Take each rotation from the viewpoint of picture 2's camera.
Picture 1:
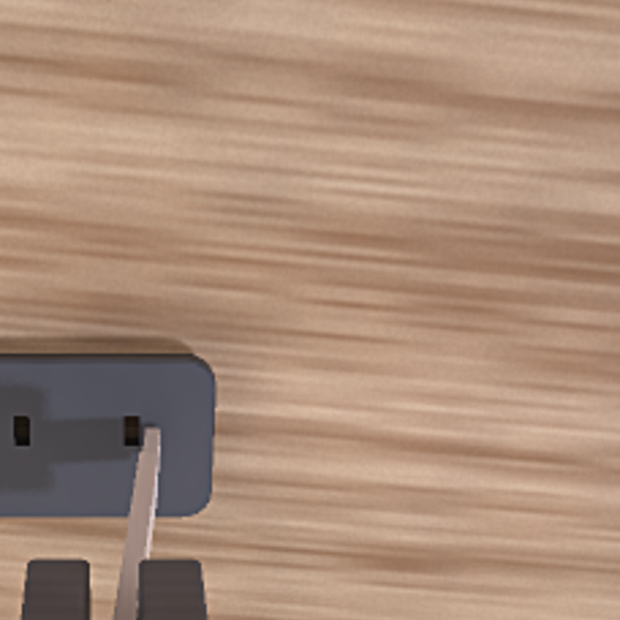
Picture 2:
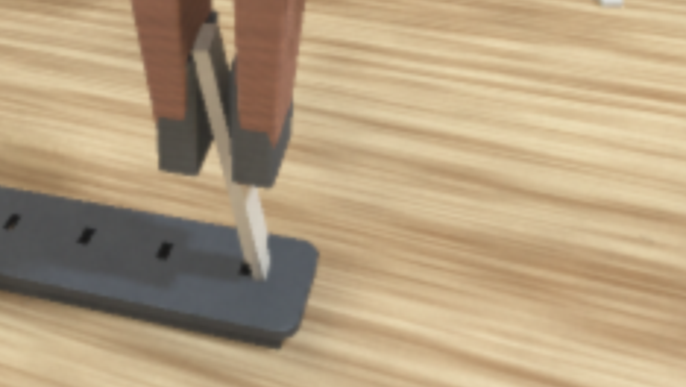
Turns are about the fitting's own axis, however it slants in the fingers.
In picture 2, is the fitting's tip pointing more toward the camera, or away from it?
away
